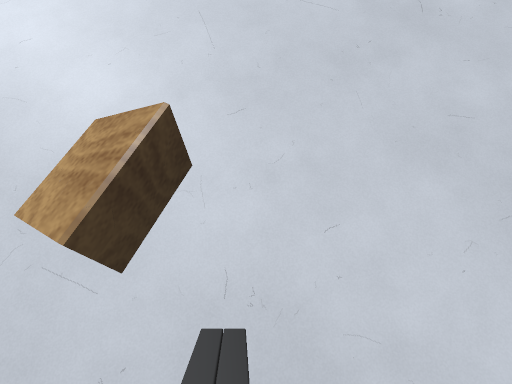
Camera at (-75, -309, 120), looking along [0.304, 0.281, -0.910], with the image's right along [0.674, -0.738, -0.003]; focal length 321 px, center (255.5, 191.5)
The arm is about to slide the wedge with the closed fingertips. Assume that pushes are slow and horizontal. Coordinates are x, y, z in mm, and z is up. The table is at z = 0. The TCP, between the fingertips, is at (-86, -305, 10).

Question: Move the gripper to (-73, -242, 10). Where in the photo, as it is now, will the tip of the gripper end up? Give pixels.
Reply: (127, 201)

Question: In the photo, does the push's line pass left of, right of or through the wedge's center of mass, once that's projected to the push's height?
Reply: Through it

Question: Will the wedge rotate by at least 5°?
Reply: No
